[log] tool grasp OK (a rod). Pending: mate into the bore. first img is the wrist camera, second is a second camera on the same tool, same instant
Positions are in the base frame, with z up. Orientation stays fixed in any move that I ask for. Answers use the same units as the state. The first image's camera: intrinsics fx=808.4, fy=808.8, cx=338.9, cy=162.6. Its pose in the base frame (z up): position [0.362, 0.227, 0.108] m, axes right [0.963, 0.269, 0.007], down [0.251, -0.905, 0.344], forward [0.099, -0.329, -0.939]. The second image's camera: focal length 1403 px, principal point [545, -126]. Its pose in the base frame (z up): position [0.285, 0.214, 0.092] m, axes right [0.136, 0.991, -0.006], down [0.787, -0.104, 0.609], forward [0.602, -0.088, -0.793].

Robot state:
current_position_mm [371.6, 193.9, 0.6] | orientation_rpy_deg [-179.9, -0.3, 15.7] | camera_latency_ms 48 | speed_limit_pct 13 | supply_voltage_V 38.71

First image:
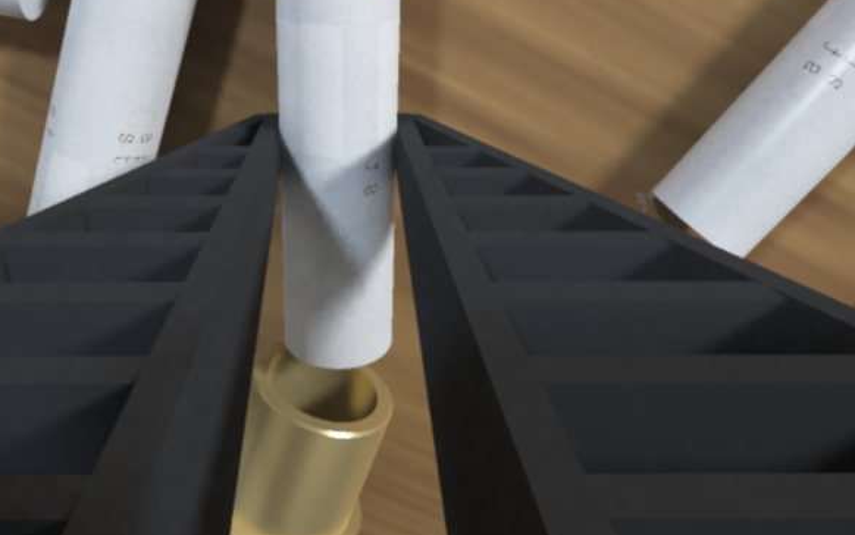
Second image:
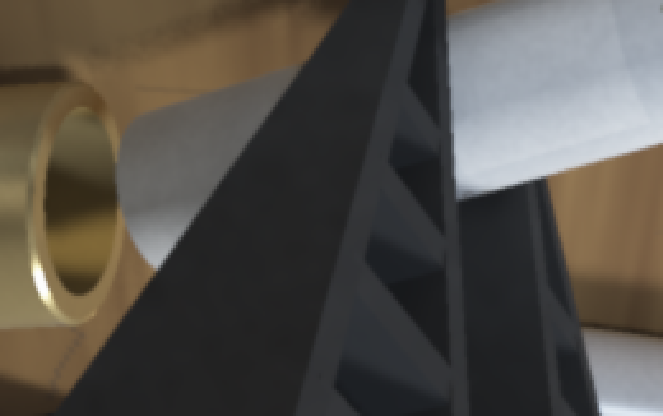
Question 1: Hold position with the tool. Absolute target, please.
[371.6, 193.9, 0.6]

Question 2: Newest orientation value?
[-179.9, -0.3, 15.7]

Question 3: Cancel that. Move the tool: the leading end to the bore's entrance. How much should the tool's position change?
[0.0, -7.9, 0.0]
